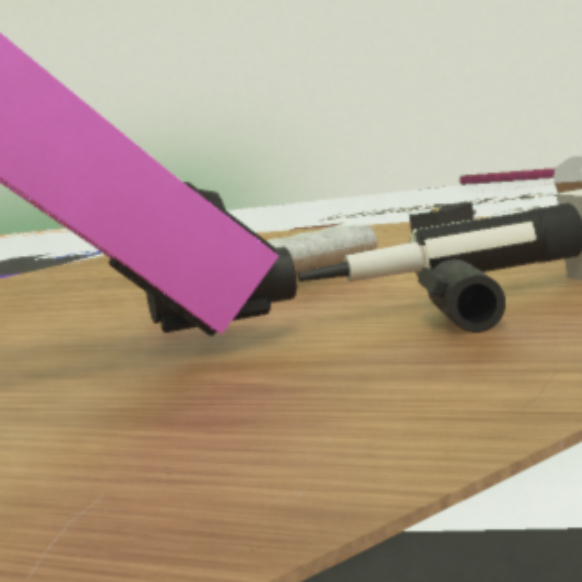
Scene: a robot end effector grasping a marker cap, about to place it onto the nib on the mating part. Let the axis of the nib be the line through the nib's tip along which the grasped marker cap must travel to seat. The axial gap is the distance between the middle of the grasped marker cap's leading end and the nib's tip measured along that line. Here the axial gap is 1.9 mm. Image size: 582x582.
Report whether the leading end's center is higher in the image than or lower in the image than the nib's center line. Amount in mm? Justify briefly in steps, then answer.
Leading end at (289, 272), nib at (299, 277)
Gap along the axis ≈ 1.9 mm
Pushed straight on, it lands at (298, 271)
Its miss has a component of 6.4 px up in the image
Scale that way ≈ 4.56 px/mm
Offset = 6.4 / 4.56 = 1.4 mm
Answer: 1.4 mm higher

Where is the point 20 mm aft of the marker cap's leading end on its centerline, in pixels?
(200, 288)

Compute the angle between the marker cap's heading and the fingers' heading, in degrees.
46

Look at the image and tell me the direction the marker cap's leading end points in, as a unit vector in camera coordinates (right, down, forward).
[0.94, -0.16, 0.29]

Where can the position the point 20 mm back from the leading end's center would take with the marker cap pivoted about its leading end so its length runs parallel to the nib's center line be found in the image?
(200, 288)

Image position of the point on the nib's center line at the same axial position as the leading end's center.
(290, 278)

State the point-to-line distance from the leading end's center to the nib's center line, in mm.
1.4
